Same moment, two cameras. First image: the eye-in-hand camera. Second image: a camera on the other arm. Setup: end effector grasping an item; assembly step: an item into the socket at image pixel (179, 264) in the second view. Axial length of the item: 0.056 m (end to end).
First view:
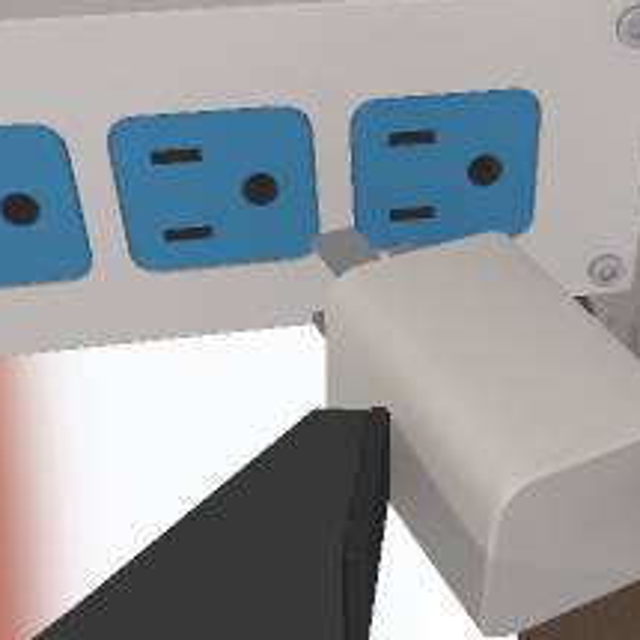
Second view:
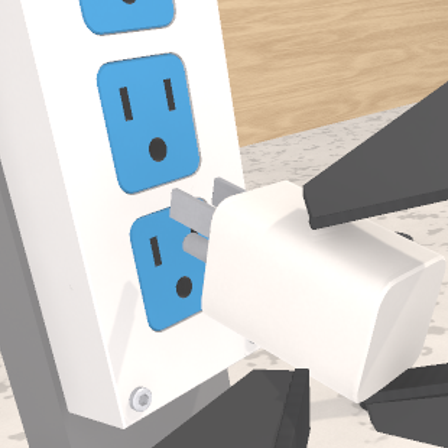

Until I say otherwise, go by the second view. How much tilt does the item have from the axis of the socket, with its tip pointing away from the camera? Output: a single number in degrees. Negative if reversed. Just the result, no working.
-7
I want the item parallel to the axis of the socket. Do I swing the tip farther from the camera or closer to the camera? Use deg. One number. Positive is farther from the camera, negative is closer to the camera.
7
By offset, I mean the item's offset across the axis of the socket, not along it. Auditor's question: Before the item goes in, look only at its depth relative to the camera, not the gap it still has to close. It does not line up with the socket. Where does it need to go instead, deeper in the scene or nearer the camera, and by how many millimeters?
Deeper in the scene, 11 mm
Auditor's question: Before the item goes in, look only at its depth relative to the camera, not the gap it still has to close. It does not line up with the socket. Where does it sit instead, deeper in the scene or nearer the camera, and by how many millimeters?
Nearer the camera, 11 mm
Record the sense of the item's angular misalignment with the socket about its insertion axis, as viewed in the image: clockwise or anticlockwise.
clockwise
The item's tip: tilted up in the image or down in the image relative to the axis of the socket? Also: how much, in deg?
17 degrees up
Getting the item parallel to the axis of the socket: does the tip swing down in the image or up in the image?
down
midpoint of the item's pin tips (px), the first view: (364, 265)
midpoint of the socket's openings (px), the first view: (446, 173)
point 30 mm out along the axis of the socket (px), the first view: (490, 292)
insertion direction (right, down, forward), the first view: [-0.20, -0.64, 0.74]
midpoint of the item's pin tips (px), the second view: (191, 217)
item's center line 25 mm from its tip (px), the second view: (278, 264)
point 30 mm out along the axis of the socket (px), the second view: (276, 279)
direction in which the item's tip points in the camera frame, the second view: [-0.82, -0.45, 0.36]
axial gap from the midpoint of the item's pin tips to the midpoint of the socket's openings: 13 mm
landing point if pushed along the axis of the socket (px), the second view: (150, 212)
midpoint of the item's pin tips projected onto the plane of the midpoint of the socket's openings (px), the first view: (352, 215)
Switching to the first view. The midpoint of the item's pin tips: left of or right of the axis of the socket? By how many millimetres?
15 mm left
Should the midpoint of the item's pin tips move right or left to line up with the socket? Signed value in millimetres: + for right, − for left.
15
